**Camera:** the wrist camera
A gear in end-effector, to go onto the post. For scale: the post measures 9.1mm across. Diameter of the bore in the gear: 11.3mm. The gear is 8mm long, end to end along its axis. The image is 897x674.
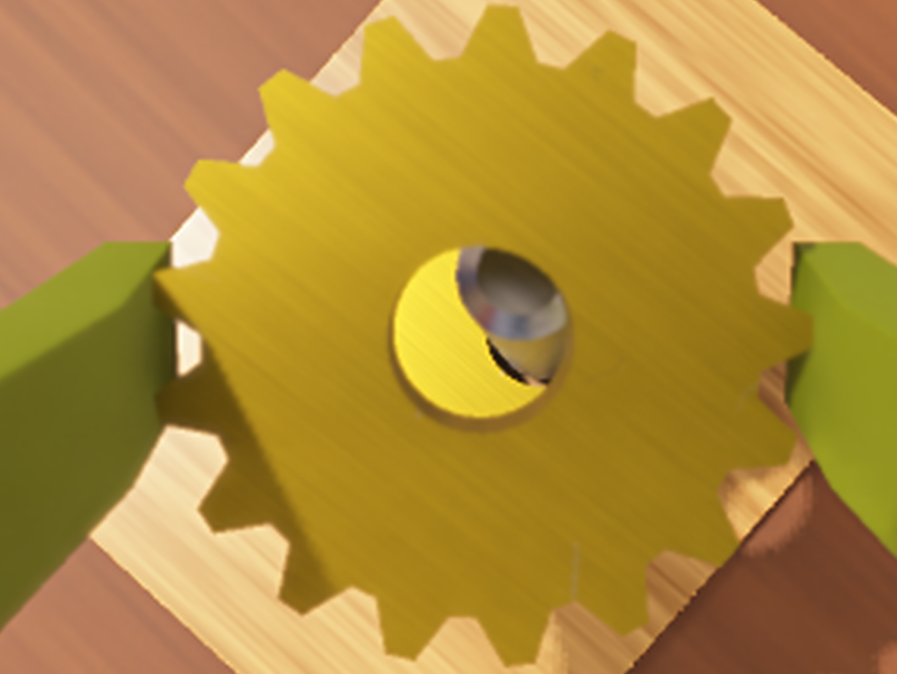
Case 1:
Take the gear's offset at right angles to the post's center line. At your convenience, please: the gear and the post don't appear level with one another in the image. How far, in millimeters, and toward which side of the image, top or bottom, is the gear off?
Toward the bottom, 4 mm
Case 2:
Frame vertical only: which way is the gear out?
Toward the bottom
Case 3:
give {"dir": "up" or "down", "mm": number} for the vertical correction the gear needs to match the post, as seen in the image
{"dir": "up", "mm": 4}
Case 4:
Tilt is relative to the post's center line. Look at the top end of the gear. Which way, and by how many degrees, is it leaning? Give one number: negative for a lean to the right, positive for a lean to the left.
-4°
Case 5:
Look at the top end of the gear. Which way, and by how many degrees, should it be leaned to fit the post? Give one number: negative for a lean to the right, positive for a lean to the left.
+4°
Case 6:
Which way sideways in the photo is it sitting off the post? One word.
left
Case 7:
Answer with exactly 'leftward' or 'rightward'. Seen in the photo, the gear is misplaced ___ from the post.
leftward
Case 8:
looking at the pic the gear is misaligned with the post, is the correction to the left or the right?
to the right
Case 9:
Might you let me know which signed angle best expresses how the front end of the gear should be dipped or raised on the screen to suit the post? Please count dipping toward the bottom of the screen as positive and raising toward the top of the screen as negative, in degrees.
+8°
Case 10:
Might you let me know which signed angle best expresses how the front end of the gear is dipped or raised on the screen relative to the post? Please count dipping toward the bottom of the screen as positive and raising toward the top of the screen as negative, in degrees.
-8°
